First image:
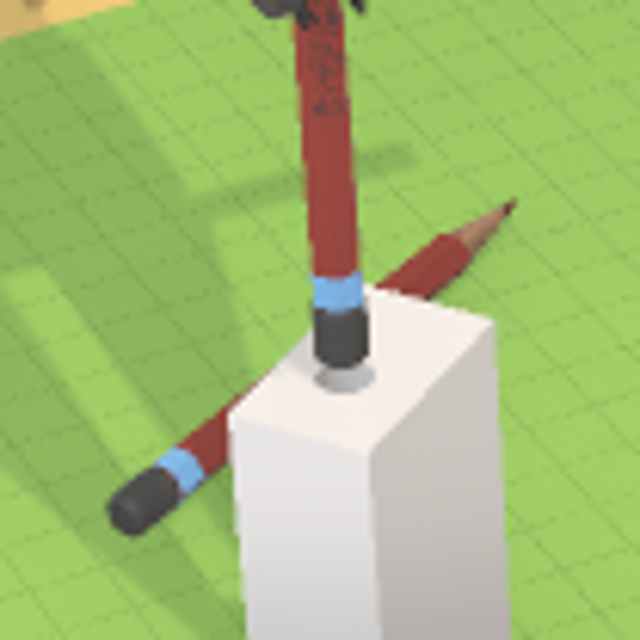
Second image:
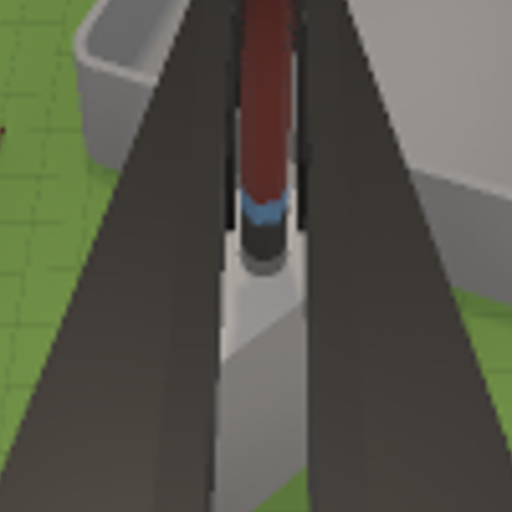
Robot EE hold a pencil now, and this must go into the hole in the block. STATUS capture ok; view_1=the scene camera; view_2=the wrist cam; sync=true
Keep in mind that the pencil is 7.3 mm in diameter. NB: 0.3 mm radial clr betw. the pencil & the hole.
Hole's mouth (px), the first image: [344, 377]
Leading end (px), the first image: [343, 358]
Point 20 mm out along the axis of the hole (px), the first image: [335, 251]
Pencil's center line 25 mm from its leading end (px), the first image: [331, 199]
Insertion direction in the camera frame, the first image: [0.01, 0.82, 0.57]
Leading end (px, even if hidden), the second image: [263, 242]
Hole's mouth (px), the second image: [263, 253]
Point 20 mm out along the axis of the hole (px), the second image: [264, 174]
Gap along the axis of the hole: 2.9 mm
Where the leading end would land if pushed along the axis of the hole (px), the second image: [263, 253]
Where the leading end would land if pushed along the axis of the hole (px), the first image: [344, 377]

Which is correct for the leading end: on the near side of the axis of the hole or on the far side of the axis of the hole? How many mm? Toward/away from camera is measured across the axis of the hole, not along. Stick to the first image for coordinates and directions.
Far side, 0.1 mm
